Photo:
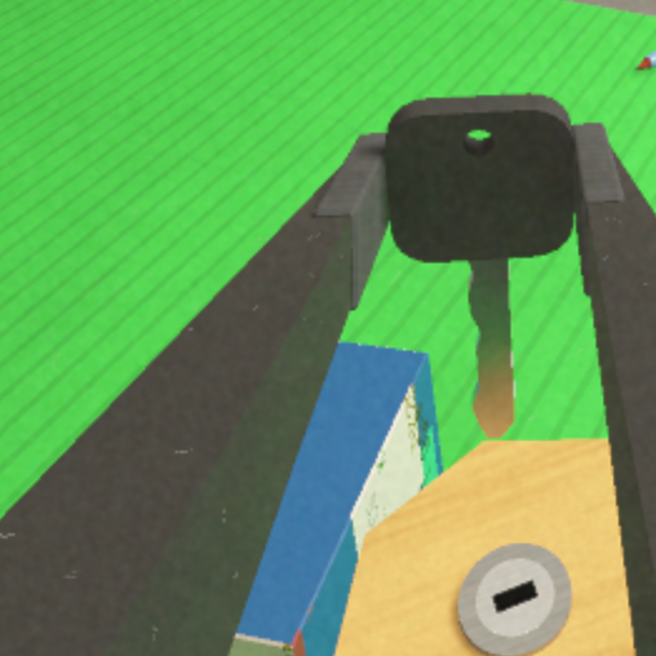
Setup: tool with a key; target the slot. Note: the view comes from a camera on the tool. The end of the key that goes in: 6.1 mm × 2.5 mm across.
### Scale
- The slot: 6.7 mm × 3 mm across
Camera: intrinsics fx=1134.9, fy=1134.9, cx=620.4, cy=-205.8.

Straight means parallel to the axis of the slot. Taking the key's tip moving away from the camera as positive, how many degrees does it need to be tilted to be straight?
-3°
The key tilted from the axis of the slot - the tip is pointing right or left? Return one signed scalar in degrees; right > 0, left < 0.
-2
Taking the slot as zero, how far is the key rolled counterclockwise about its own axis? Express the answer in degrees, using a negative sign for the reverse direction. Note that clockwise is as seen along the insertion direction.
-17
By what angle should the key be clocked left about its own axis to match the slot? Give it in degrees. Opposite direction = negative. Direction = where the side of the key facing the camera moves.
-17
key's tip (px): [494, 430]
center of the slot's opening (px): [515, 596]
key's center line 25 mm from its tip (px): [487, 300]
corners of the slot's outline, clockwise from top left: [491, 596], [532, 579], [538, 597], [496, 614]
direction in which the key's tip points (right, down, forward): [0.00, 0.93, 0.37]
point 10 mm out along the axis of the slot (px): [510, 549]
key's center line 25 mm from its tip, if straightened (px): [480, 293]
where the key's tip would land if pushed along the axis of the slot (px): [510, 590]
